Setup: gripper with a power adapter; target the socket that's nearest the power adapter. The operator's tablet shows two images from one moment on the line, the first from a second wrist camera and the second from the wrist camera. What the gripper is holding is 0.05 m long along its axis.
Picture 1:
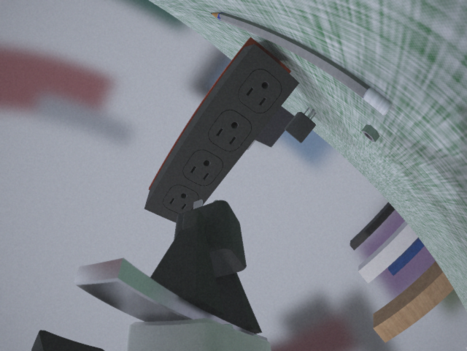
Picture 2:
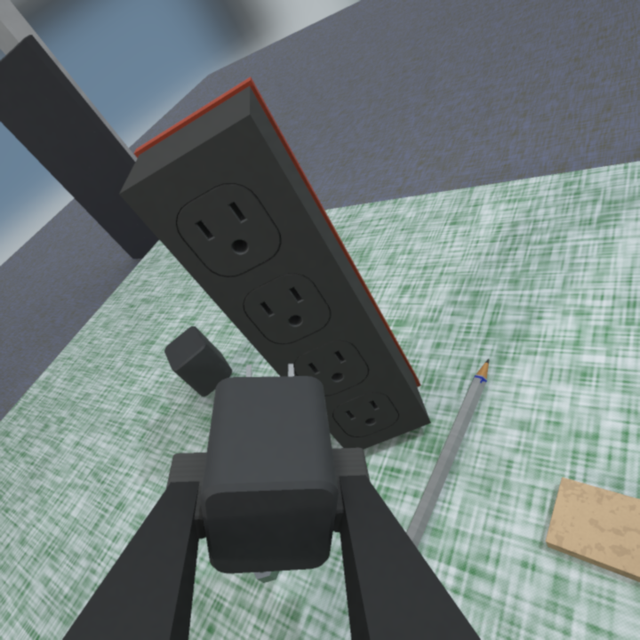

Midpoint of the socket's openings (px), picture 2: (288, 311)
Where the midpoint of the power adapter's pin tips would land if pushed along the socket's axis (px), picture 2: (266, 309)
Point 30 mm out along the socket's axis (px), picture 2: (294, 367)
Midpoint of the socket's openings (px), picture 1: (203, 168)
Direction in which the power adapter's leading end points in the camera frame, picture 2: [-0.08, -0.57, 0.82]
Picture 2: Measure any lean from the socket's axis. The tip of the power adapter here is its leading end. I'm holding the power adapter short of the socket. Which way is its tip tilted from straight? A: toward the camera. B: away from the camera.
B
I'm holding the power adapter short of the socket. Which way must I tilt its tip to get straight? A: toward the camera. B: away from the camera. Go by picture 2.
A
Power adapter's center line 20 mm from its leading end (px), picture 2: (270, 432)
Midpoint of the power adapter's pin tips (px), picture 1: (208, 204)
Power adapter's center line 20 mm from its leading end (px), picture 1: (209, 226)
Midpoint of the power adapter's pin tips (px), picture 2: (270, 383)
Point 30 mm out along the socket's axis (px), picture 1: (204, 189)
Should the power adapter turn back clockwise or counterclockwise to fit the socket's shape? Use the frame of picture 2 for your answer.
counterclockwise
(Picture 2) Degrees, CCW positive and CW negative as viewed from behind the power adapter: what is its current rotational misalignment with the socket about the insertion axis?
-31°
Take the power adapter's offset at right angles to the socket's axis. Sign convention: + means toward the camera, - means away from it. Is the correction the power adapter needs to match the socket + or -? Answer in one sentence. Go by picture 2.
The correction is -.
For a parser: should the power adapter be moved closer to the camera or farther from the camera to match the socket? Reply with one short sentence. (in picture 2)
It should be moved farther from the camera.
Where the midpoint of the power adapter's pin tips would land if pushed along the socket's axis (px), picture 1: (206, 176)
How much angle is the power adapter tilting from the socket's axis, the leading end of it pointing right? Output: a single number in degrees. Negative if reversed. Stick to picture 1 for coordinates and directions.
4
